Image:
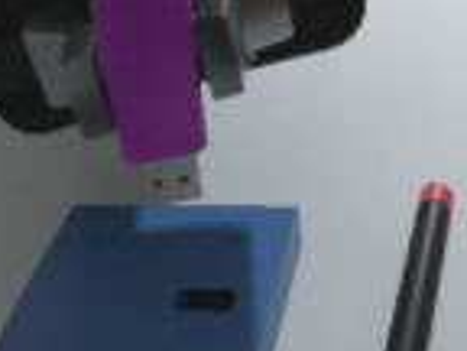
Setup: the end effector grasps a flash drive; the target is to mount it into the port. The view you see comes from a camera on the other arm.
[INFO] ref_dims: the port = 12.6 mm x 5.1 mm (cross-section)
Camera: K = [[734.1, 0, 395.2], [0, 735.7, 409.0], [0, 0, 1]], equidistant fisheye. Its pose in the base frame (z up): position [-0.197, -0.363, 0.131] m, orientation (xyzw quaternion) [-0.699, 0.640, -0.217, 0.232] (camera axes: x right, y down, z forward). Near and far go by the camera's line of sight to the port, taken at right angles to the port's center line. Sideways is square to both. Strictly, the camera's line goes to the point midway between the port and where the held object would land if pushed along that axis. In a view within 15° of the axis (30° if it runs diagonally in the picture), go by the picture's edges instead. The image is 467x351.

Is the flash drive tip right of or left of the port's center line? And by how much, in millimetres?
left, 1.2 mm
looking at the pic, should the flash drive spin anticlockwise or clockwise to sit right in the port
clockwise
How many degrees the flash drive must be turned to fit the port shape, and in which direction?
19° clockwise
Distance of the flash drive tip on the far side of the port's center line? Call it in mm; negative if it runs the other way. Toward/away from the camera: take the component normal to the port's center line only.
-0.1
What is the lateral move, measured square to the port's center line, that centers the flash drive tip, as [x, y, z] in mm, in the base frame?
[0.6, -1.1, 0.0]
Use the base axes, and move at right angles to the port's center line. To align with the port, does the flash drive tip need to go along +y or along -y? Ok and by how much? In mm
-y, 1.1 mm
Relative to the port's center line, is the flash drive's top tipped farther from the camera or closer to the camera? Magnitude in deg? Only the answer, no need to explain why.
closer, 1°
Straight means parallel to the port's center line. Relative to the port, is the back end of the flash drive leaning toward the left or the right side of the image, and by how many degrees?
Toward the right side, 2 degrees
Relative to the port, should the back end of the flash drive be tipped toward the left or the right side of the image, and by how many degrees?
Toward the left side, 2 degrees
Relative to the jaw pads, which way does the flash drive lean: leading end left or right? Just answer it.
left
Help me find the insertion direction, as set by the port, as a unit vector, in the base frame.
[0.00, 0.00, -1.00]
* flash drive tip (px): [174, 197]
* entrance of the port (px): [205, 299]
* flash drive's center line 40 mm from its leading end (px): [144, 24]
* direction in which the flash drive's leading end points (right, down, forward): [-0.04, 0.60, 0.80]
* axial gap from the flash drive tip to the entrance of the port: 31.0 mm
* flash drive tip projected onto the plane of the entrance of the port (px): [200, 301]
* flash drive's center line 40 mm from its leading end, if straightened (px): [137, 24]
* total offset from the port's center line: 1.2 mm
